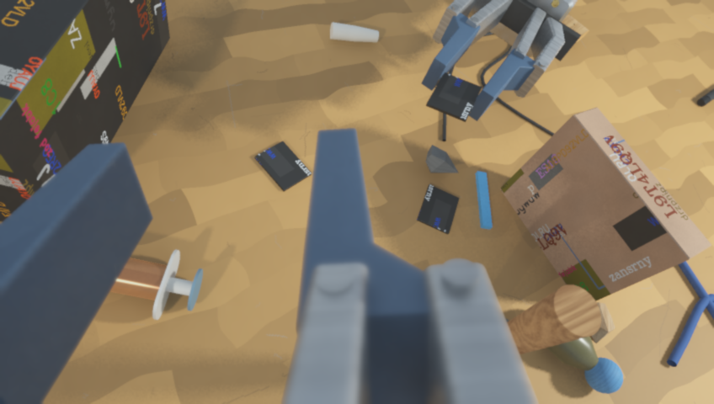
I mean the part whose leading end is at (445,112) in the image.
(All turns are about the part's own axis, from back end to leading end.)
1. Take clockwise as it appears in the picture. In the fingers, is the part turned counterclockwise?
Yes
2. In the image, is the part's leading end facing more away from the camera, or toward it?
Toward
